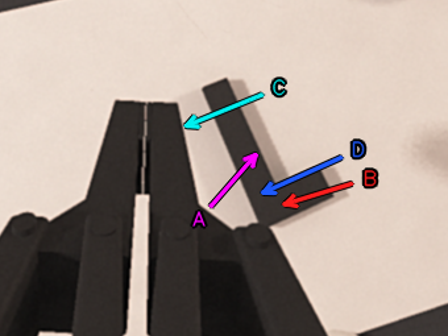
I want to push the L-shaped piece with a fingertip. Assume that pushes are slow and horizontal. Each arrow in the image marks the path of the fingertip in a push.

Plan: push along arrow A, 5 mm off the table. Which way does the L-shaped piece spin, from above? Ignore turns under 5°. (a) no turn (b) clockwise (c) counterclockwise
a
